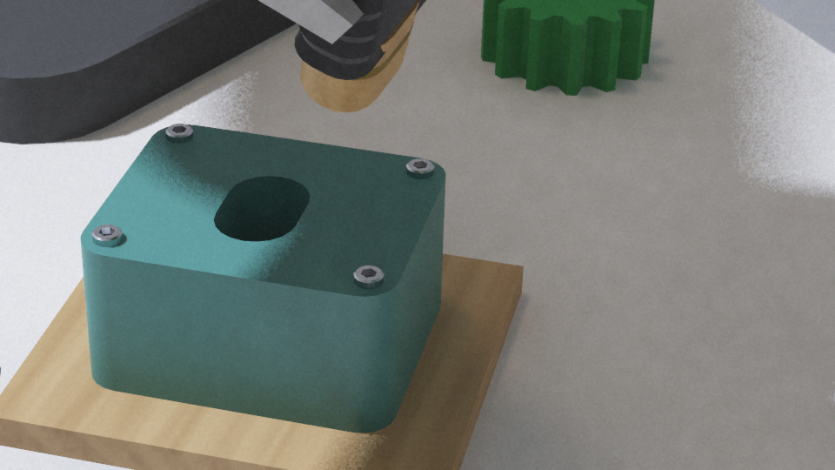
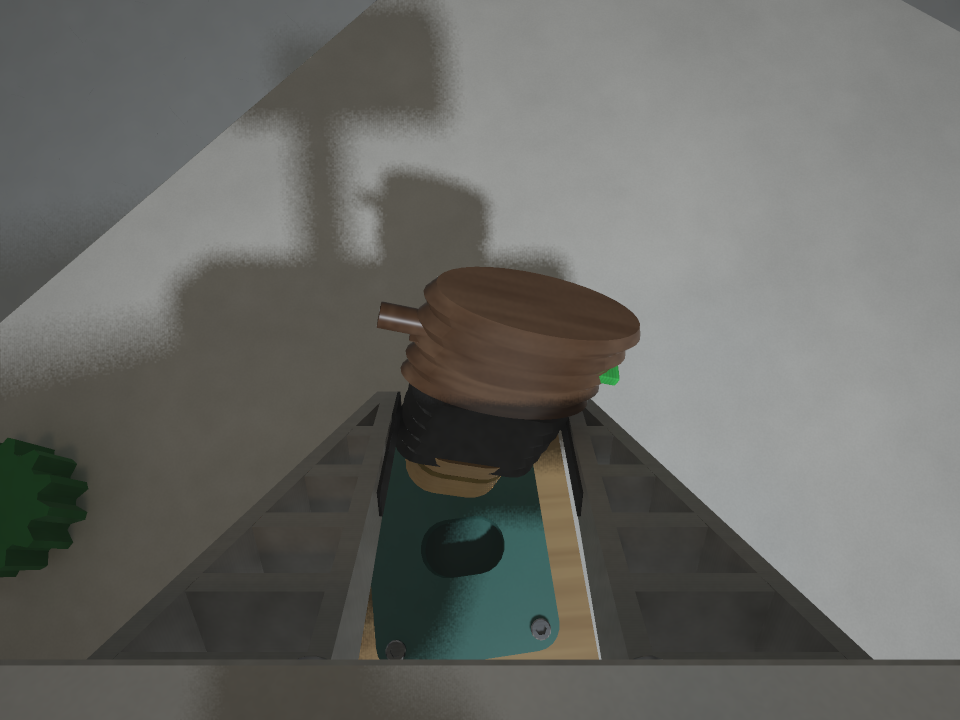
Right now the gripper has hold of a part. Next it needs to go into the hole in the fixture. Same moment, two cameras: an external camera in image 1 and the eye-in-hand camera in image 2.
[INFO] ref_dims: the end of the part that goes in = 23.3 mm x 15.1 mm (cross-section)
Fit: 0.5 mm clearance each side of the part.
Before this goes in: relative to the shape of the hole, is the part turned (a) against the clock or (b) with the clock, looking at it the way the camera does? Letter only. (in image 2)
b
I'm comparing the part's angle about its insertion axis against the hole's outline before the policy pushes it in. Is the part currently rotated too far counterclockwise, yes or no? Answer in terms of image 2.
No.
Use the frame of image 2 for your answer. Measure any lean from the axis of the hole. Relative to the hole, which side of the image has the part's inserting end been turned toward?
Left
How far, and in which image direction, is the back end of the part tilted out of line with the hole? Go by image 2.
16° to the right
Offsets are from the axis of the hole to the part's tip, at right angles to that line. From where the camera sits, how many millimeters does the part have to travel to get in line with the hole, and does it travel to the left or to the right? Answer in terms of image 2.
1.9 mm, to the right
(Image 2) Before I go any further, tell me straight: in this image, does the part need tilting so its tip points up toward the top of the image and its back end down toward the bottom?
Yes
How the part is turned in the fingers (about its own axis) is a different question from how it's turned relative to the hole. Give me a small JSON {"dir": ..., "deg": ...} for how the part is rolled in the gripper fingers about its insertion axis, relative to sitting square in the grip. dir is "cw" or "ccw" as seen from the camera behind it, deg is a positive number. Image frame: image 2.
{"dir": "cw", "deg": 2}
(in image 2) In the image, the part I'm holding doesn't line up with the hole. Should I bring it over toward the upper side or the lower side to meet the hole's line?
lower
